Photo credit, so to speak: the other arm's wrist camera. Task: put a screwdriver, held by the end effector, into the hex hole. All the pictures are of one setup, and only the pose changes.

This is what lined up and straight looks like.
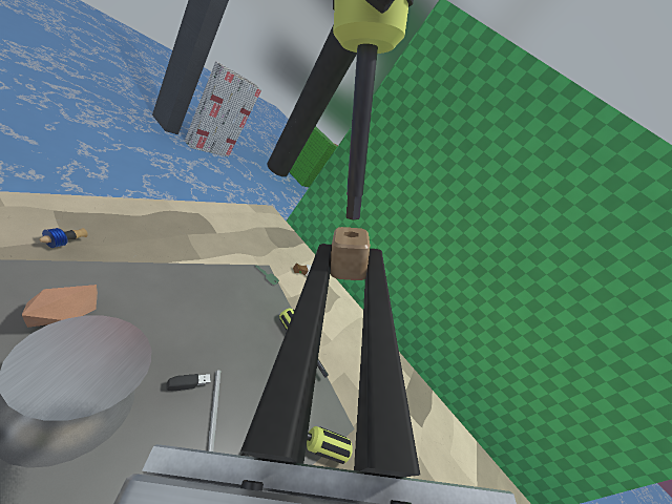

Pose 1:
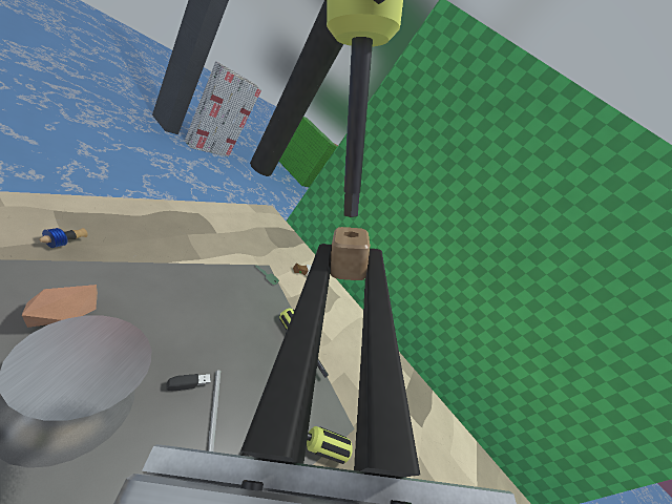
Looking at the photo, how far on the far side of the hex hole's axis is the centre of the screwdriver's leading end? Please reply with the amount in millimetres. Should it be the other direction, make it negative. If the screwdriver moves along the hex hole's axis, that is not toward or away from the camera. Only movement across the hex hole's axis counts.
-0.6

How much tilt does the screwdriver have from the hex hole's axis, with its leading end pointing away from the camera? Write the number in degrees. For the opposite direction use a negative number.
1

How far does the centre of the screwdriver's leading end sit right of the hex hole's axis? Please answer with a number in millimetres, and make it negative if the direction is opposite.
-1.0
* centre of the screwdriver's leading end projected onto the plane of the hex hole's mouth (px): (349, 234)
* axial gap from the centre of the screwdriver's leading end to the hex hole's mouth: 9.0 mm

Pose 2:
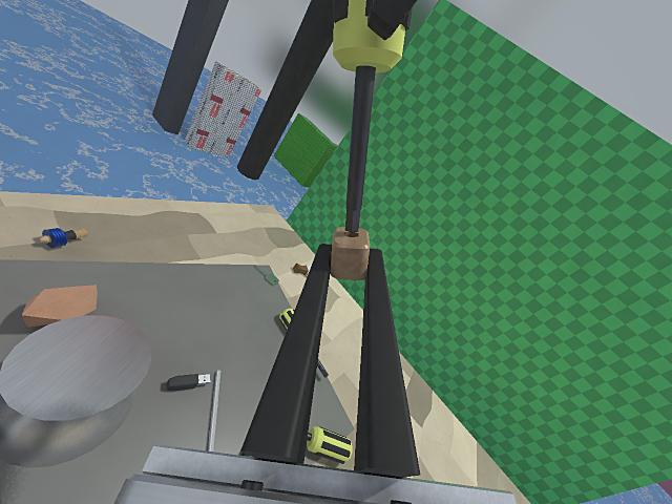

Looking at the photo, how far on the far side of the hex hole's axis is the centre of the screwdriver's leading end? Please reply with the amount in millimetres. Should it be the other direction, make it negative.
0.2

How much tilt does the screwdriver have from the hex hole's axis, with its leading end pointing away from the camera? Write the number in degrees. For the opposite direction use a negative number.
0

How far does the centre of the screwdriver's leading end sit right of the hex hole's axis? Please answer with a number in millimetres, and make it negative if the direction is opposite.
0.0
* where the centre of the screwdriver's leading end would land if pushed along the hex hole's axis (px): (351, 234)
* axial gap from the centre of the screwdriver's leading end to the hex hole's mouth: 1.9 mm

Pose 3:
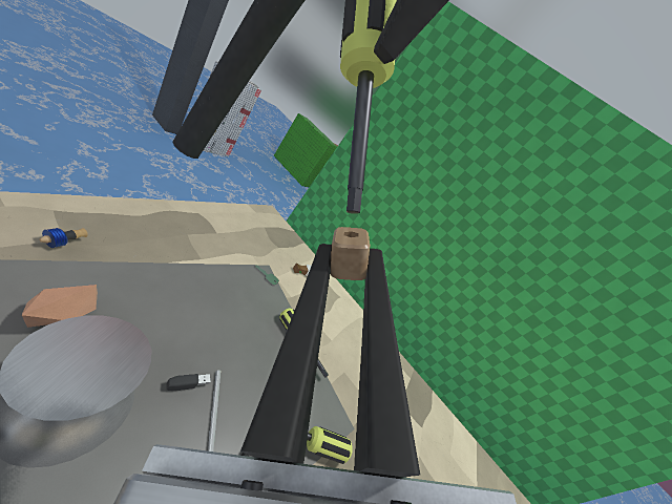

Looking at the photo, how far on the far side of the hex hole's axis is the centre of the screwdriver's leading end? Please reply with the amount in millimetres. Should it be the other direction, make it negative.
0.2

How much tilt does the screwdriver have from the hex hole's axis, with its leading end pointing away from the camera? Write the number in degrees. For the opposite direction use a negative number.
-26

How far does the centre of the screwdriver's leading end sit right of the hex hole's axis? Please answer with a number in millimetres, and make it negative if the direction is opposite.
-0.1
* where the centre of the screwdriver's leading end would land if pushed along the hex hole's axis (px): (351, 234)
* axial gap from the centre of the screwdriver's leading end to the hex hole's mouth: 9.9 mm

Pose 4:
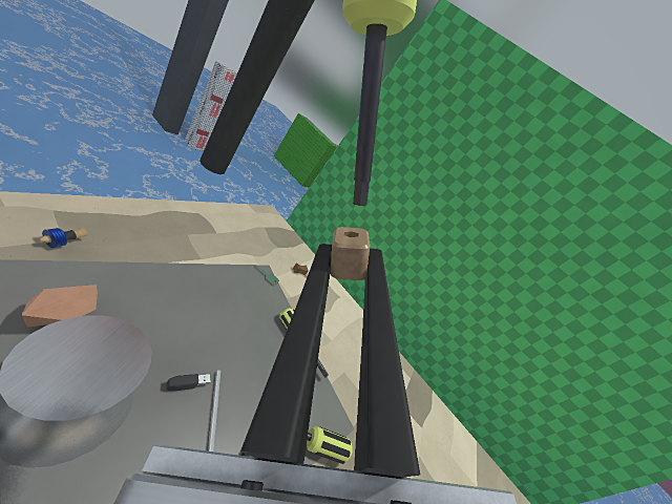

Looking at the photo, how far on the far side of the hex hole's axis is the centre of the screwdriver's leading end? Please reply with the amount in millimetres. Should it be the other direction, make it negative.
2.2

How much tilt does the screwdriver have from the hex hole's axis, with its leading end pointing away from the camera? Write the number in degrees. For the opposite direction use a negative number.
0

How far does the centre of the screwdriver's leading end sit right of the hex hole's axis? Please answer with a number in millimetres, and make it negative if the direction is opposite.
2.5
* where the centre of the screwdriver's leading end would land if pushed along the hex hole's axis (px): (357, 233)
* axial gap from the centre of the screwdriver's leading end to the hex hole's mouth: 13.3 mm

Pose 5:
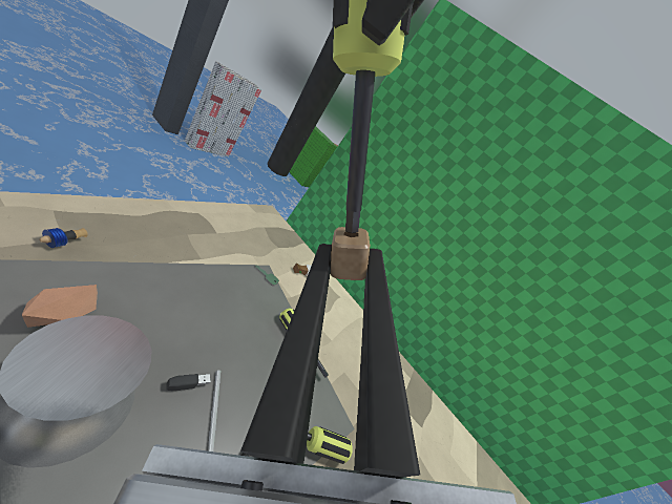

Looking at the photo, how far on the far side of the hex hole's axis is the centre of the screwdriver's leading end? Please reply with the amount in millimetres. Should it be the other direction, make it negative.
1.8

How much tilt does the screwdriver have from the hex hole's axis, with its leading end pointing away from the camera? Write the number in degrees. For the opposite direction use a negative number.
1

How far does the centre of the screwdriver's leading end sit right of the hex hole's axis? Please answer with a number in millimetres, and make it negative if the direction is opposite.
0.0
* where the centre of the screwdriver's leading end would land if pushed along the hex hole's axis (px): (351, 232)
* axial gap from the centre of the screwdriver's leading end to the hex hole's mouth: 0.9 mm

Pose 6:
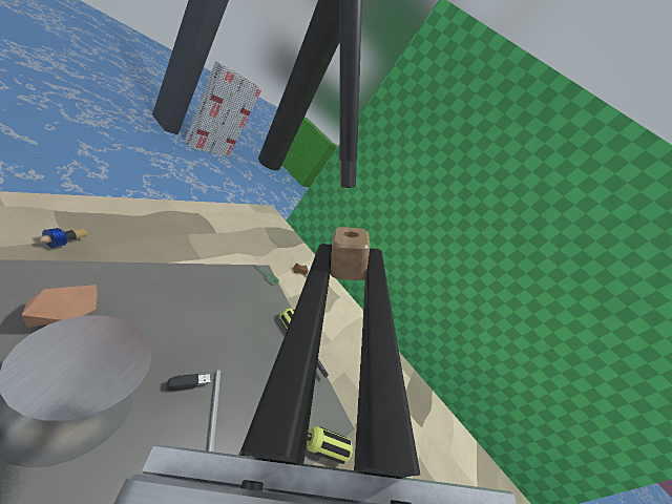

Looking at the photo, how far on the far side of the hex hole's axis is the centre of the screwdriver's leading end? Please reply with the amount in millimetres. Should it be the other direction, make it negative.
-2.4

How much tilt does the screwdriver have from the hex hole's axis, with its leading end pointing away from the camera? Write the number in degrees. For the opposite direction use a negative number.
1

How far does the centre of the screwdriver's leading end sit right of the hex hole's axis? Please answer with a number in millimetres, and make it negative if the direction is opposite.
-3.1
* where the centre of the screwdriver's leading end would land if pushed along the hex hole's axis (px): (344, 235)
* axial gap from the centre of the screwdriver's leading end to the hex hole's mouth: 21.3 mm
